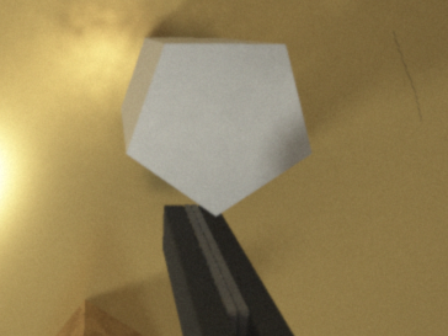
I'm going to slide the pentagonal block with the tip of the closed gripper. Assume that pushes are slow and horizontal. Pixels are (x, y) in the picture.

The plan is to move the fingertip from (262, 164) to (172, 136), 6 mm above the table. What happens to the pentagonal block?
It slides, and turns clockwise by about 35° (seen from above).

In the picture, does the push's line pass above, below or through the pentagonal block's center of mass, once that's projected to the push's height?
Below it

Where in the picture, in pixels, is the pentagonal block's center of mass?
(196, 102)
